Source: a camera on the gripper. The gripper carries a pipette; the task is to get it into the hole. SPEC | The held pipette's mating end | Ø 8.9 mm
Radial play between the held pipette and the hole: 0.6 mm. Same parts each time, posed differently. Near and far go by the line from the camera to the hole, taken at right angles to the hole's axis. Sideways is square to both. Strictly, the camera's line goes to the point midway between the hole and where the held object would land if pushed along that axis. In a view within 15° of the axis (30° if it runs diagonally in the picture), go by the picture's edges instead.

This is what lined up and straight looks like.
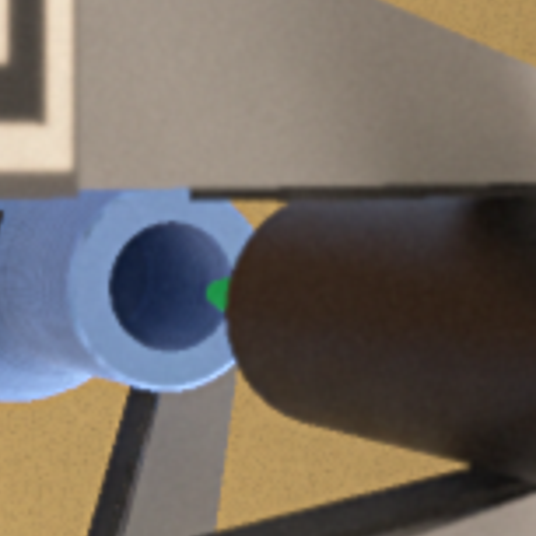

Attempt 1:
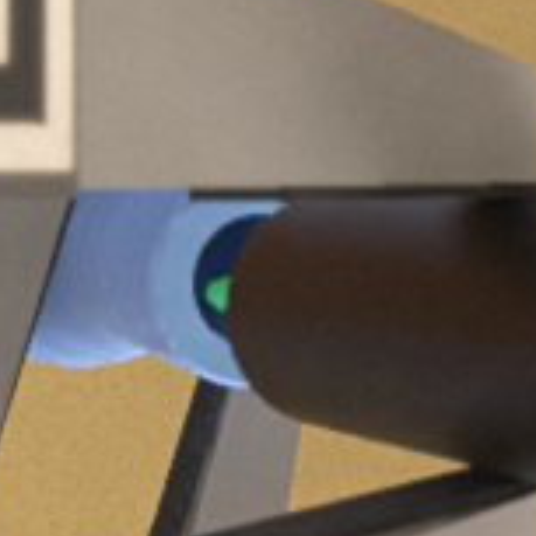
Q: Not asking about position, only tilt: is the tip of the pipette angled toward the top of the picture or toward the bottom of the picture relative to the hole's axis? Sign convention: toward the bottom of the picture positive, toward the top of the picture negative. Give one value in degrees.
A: 4
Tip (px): [218, 292]

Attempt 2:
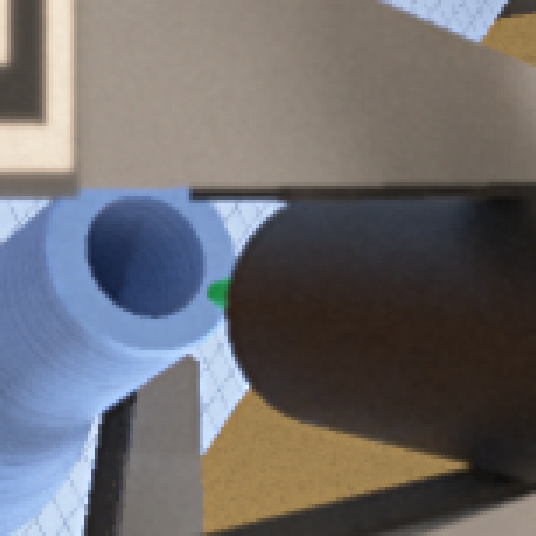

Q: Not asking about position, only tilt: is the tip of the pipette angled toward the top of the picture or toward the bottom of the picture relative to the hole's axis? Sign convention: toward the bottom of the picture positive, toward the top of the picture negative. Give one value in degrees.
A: -14
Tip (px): [218, 292]

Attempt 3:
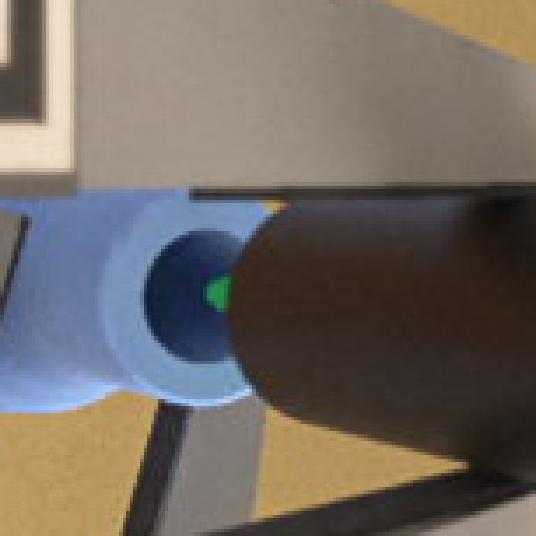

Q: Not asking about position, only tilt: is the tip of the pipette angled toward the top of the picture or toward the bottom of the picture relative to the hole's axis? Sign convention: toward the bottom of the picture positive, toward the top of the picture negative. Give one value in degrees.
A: 0
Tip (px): [218, 292]

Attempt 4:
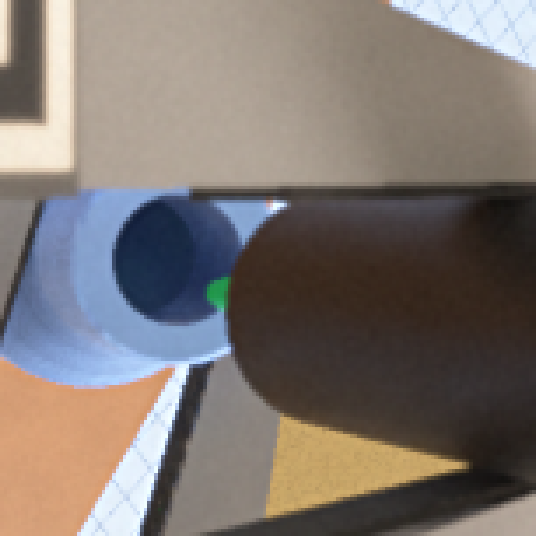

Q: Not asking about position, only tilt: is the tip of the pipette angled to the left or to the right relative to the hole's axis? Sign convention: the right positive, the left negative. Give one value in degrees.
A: -10
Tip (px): [218, 292]

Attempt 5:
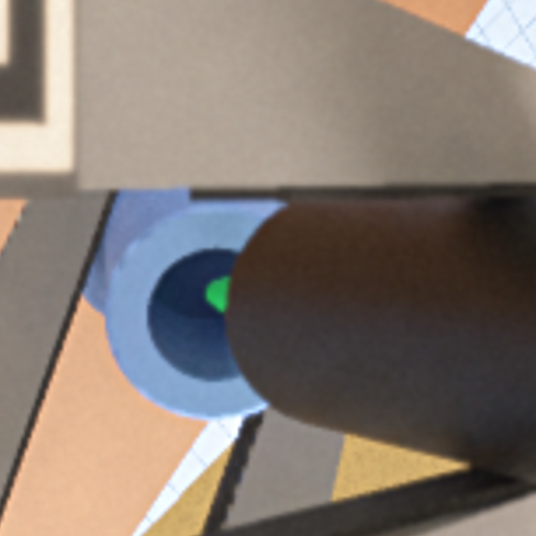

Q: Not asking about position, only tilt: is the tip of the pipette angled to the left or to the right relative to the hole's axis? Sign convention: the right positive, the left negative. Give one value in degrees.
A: -18
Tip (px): [218, 292]
